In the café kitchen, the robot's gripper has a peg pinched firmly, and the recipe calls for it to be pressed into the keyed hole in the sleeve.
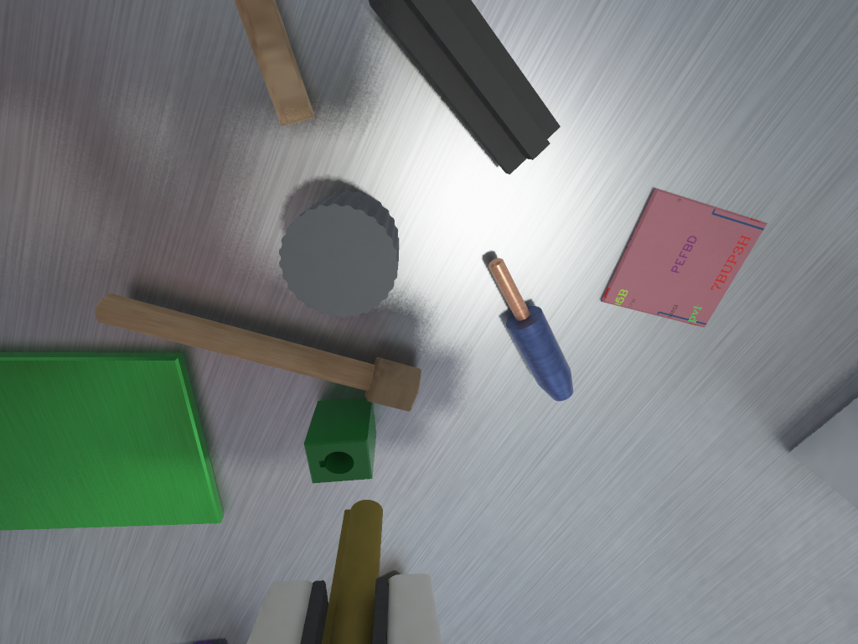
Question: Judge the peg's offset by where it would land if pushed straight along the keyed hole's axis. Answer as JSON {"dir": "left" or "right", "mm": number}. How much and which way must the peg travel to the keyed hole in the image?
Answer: {"dir": "left", "mm": 8}

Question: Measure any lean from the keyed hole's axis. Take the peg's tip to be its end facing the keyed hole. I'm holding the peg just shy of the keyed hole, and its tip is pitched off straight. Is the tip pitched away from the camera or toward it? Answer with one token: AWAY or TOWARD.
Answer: AWAY

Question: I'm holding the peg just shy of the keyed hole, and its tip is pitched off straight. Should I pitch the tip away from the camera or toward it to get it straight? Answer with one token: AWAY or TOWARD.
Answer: TOWARD

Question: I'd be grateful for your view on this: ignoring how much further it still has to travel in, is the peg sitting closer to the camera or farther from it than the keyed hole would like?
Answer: closer
